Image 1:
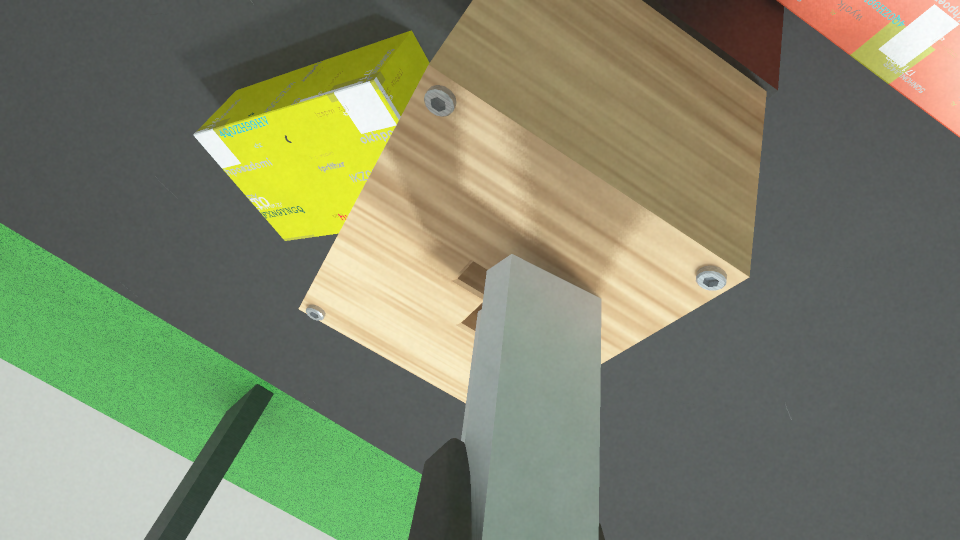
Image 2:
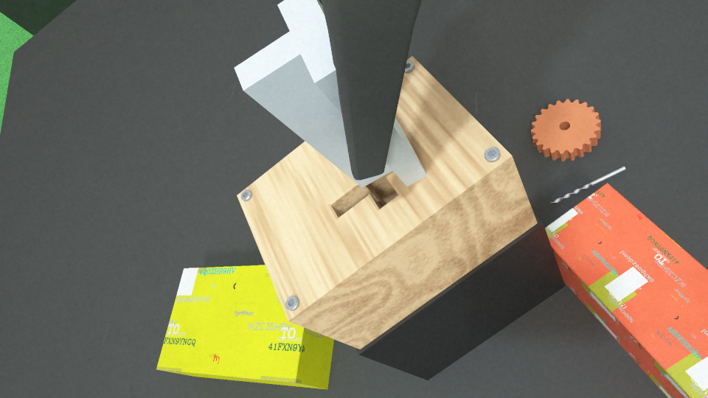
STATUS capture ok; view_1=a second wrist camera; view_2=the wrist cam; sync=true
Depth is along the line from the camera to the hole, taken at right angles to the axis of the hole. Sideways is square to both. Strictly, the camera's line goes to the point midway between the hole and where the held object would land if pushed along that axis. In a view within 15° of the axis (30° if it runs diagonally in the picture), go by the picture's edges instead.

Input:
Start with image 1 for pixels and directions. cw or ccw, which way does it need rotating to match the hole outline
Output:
ccw

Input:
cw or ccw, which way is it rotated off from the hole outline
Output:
cw

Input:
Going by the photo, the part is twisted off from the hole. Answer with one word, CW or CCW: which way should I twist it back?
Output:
CCW

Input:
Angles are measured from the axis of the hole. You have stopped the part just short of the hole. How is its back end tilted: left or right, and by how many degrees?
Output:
Right, 13°

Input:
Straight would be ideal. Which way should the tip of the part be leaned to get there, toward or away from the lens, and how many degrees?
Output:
Away from the lens, 4°

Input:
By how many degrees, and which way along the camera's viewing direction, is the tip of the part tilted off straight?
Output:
4° toward the camera

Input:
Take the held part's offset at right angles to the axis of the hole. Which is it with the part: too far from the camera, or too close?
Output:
Too close to the camera, 16.9 mm.

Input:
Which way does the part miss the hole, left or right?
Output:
right

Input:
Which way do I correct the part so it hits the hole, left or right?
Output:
left
